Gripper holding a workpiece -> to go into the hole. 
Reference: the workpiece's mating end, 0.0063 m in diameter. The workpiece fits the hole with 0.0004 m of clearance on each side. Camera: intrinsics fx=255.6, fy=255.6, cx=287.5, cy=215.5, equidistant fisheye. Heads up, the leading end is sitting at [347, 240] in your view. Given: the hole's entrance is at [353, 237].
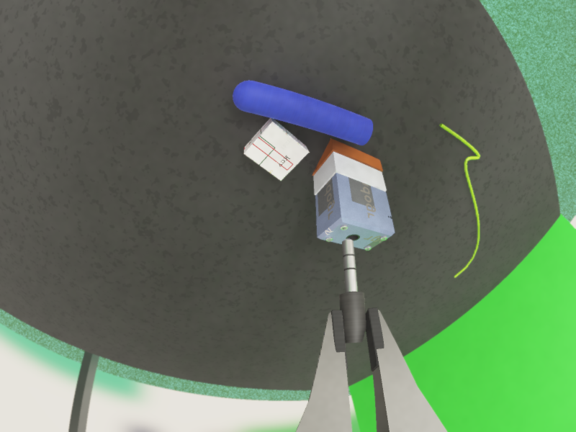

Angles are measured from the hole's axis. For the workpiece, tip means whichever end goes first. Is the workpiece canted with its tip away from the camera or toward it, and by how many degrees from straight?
Tip toward the camera, 4°

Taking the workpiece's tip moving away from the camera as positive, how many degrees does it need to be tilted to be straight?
4°

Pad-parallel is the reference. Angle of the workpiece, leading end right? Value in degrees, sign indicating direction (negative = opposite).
0

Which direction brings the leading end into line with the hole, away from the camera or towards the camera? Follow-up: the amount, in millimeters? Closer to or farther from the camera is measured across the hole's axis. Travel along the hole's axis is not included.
18.0 mm away

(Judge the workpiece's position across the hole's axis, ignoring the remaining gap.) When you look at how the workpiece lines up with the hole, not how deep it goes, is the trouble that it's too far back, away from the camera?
No
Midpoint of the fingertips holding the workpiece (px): [353, 313]
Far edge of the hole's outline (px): [353, 240]
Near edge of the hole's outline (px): [352, 235]
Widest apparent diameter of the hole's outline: 11 px
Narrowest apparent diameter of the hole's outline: 5 px
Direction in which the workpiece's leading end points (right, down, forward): [0.01, -0.88, 0.48]
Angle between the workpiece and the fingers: 20°

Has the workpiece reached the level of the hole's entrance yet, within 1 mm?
No
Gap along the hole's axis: 10.3 mm
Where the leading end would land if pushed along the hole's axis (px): [345, 224]
